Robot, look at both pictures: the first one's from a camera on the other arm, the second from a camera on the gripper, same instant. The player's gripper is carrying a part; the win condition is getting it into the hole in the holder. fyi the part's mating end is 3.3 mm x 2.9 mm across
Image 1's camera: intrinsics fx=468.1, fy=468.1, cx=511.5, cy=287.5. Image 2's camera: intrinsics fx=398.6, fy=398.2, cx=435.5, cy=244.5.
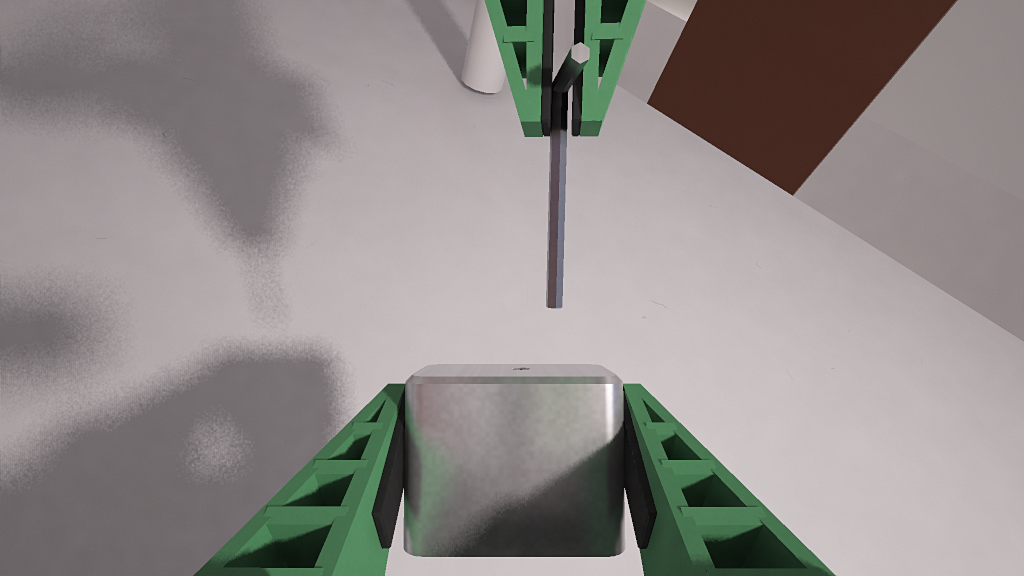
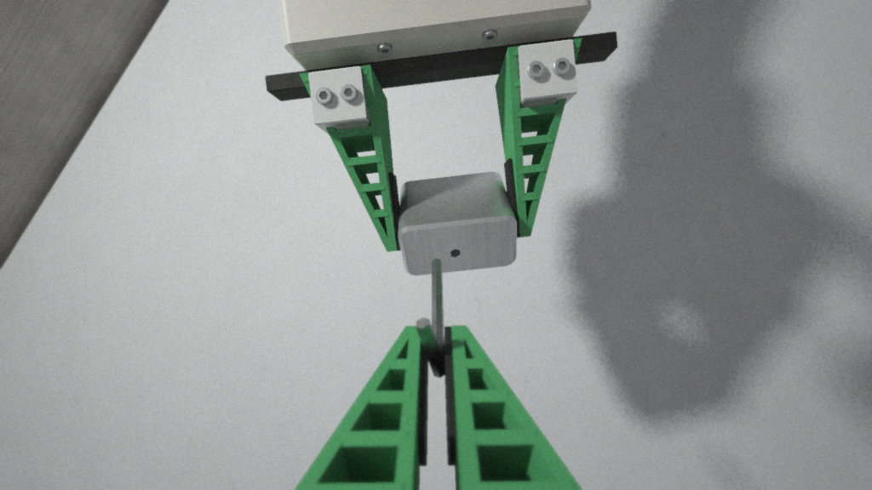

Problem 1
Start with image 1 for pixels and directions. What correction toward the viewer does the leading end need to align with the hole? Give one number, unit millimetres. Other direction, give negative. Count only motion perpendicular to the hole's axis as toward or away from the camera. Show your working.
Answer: Image 1: leading end at (554, 307), hole at (520, 368)
Image 2: leading end at (436, 262), hole at (455, 253)
Let g be the gap along the axis, d the offset away from image 1's camera, and s the offset to the right in image 1
s ≈ 6.7 mm
In image 1 it looks 11.5 mm out along the axis: 0.99 g + 0.12 d = 11.5
In image 2 it looks 2.0 mm out along the axis: 0.65 g + 0.76 d - 0.05 s = 2.0
Solving: g = 12.5 mm, d = -7.7 mm
Final answer: -7.7

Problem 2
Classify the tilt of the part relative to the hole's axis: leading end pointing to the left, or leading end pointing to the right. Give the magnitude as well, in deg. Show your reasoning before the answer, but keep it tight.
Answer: Leading end at (554, 307)
30 mm back along its center line: (558, 149)
If it were straight, that would be at (553, 154)
The difference has a component of 4.4 px to the right
At about 5.21 px/mm, that's 4.4 / 5.21 = 0.8 mm
Its rear end leans asin(0.8 / 30) = 2° that way, so its leading end points to the left
Final answer: Left, 2°

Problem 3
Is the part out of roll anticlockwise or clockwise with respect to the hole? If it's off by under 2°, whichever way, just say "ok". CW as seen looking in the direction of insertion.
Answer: Anticlockwise

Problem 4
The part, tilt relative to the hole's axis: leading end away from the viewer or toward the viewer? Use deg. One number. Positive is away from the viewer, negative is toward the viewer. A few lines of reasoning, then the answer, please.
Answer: Leading end at (554, 307)
30 mm back along its center line: (558, 149)
If it were straight, that would be at (553, 154)
The difference has a component of 5.4 px toward the viewer
At about 1.79 px/mm, that's 5.4 / 1.79 = 3.0 mm
Its rear end leans asin(3.0 / 30) = 6° that way, so its leading end points away from the viewer
Final answer: 6

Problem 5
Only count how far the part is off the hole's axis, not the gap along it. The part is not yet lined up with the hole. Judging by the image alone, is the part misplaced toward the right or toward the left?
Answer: Toward the right

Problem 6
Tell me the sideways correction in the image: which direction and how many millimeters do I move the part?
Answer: Left, 6.7 mm

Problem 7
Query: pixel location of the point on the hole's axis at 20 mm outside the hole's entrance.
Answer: (520, 272)

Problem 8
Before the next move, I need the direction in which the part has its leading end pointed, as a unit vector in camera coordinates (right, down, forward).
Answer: [-0.02, 1.00, 0.05]

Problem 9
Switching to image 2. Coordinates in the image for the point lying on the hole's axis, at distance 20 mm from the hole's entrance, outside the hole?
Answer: (460, 294)

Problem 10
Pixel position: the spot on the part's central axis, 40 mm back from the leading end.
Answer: (438, 362)

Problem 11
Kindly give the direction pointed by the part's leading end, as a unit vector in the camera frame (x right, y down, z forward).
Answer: [-0.01, -0.55, 0.84]

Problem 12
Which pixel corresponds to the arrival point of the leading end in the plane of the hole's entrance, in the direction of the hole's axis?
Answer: (435, 237)

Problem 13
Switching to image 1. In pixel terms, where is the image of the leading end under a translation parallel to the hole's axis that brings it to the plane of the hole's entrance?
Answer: (554, 373)

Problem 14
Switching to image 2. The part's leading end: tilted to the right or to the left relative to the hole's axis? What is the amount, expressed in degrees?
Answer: Right, 1°

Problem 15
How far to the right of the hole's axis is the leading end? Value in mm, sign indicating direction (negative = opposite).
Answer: -6.5

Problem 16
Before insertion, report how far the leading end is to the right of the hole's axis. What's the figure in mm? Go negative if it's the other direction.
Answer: -6.5
